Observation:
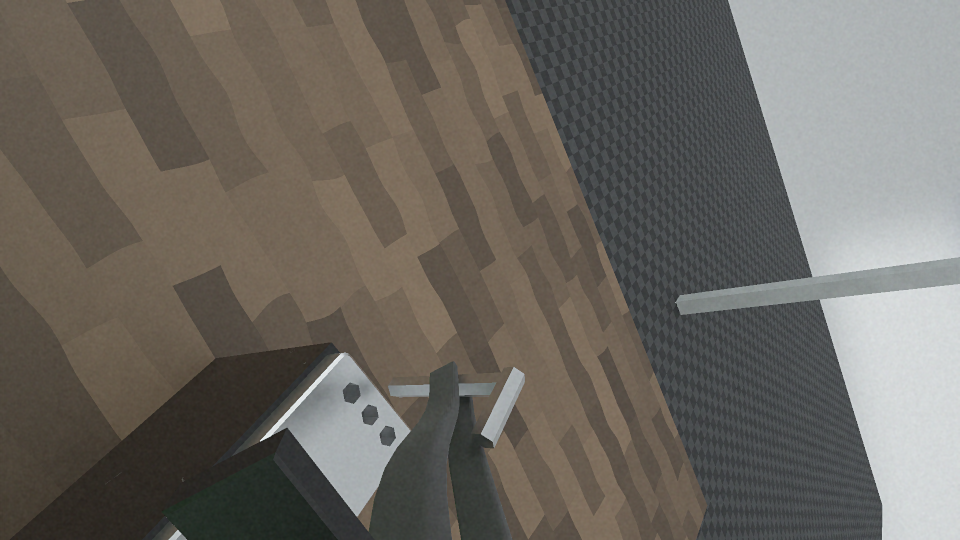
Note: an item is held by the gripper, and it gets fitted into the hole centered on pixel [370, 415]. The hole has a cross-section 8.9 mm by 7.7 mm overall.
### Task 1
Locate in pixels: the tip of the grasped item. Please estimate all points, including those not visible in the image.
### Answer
x=395, y=387

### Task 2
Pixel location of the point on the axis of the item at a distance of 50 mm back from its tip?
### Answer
x=484, y=385

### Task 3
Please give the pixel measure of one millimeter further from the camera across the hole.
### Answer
2.0

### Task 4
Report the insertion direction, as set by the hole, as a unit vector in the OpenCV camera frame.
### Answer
[-0.72, 0.17, 0.67]

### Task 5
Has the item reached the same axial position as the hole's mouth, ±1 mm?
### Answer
No

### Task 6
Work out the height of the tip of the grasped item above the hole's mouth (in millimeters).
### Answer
10.2 mm

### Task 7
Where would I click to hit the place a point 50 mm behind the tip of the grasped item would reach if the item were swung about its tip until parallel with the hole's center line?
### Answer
x=484, y=385

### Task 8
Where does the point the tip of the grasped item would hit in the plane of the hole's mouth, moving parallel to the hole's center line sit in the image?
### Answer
x=380, y=387

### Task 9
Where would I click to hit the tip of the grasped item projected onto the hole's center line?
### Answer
x=385, y=415

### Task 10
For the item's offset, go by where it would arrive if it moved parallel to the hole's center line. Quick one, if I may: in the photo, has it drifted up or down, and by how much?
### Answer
Up, 11.0 mm

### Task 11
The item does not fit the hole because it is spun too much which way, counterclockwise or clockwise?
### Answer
counterclockwise

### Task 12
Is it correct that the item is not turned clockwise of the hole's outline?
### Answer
Yes

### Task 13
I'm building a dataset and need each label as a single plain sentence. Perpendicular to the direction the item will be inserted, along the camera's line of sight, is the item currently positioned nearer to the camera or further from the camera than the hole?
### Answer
It is positioned further from the camera.

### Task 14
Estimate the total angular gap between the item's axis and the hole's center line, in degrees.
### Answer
0.0°
